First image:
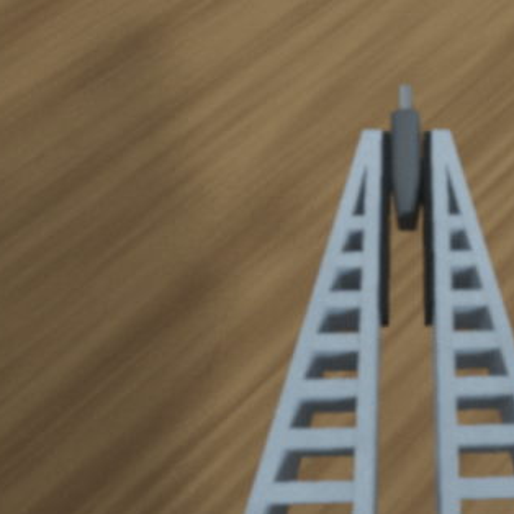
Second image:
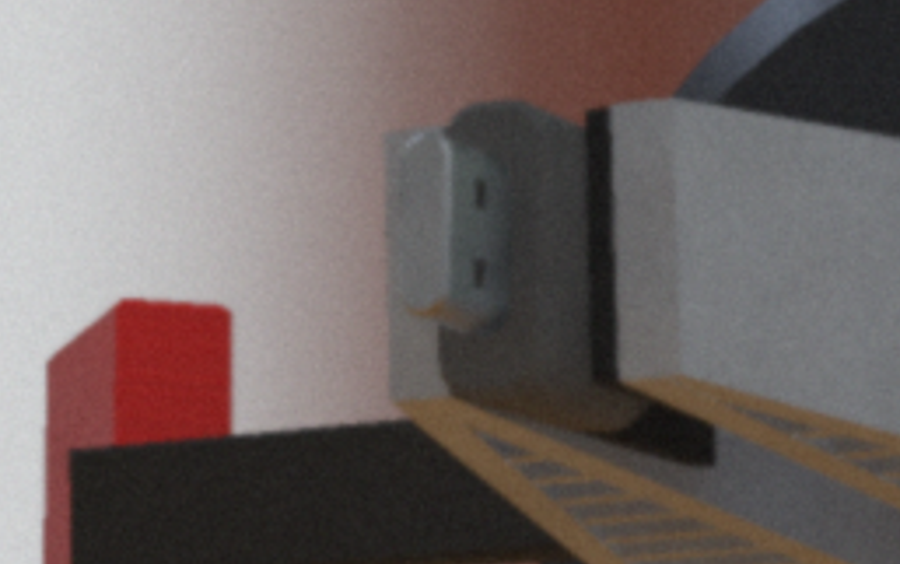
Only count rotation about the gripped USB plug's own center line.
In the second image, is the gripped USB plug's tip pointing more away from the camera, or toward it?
toward

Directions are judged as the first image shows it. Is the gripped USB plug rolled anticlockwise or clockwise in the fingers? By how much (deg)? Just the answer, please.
anticlockwise, 3°
